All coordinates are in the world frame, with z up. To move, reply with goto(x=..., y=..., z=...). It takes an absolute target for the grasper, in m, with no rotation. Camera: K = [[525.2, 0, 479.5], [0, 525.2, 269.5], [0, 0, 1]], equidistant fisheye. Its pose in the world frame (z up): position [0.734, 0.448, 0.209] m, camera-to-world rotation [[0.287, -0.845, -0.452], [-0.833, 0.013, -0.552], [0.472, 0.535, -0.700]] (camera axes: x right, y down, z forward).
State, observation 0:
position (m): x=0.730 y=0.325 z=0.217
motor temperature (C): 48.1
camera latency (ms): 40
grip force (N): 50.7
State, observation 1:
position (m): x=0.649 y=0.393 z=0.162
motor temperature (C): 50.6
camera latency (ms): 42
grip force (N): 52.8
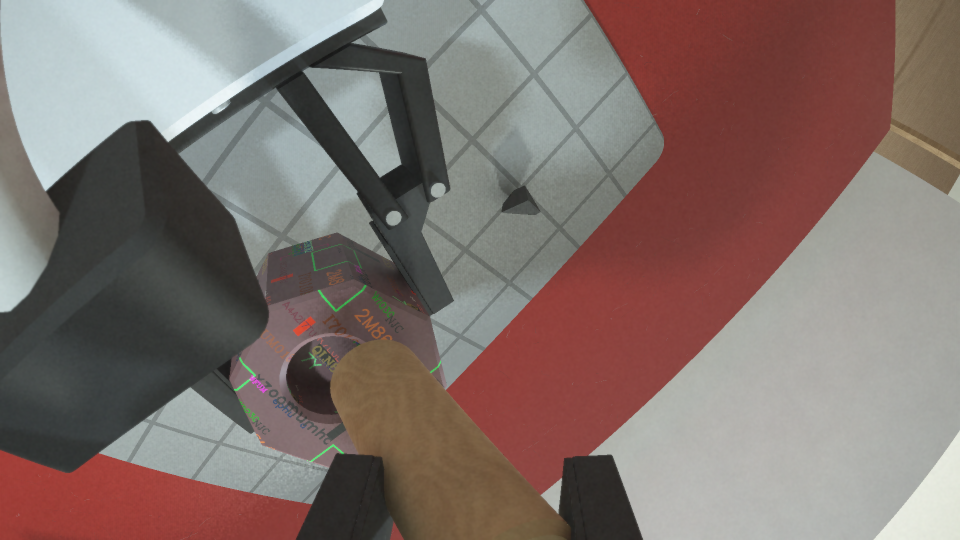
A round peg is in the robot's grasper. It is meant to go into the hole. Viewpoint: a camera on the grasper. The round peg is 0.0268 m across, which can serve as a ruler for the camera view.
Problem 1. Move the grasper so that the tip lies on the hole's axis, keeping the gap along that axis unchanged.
goto(x=0.645, y=0.404, z=0.161)

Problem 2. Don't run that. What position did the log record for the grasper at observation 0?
x=0.730 y=0.325 z=0.217
